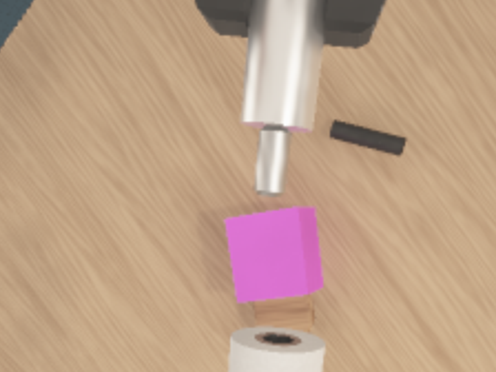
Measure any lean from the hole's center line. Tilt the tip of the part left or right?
Right
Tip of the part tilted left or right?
Left
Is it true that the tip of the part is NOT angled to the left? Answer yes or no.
no
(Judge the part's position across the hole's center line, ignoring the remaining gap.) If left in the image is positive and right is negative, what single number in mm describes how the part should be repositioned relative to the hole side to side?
-3.9 mm
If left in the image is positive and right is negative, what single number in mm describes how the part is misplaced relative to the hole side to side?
+3.9 mm
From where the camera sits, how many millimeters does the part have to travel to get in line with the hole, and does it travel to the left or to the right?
3.9 mm, to the right
